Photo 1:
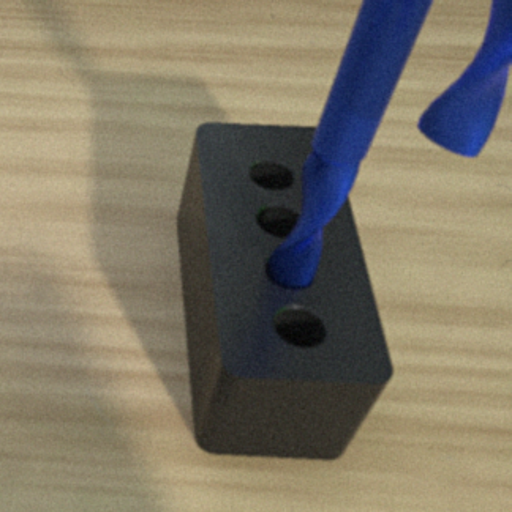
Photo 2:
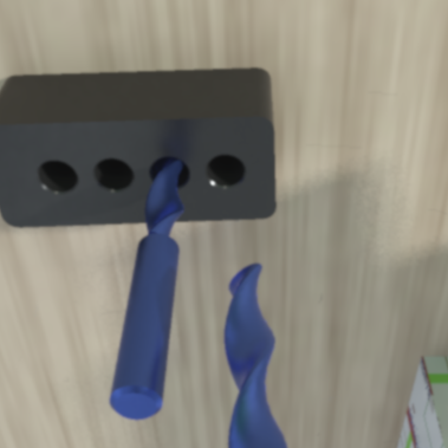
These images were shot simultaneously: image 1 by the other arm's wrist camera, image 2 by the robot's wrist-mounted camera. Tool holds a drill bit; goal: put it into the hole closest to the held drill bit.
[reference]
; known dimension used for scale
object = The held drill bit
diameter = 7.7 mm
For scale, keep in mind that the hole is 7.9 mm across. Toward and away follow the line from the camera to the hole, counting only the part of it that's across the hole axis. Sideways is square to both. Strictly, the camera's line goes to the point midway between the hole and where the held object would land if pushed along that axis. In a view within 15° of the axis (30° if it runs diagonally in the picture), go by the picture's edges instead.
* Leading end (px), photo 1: (447, 139)
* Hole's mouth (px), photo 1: (300, 326)
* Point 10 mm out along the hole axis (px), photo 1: (319, 282)
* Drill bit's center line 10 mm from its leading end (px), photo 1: (489, 65)
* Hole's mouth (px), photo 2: (225, 171)
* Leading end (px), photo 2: (245, 277)
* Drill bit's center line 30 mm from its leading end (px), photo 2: (256, 428)
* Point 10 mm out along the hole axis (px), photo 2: (224, 199)
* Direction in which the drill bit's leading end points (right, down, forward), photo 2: [-0.09, -0.64, 0.76]
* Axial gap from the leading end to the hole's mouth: 0.0395 m
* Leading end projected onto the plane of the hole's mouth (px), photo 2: (245, 150)
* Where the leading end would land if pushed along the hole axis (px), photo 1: (337, 350)
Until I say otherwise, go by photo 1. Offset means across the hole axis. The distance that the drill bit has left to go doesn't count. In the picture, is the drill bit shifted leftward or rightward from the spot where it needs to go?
It's shifted rightward.
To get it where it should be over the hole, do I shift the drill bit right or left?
left
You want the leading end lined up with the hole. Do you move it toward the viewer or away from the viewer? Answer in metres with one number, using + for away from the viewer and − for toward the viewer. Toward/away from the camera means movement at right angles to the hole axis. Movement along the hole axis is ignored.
0.0016
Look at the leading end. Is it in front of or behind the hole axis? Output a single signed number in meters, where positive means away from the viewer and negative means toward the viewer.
-0.0016
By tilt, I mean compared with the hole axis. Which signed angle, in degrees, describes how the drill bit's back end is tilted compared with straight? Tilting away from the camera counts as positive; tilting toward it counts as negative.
-2.5°
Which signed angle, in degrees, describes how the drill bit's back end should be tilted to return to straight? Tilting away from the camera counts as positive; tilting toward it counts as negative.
+2.5°
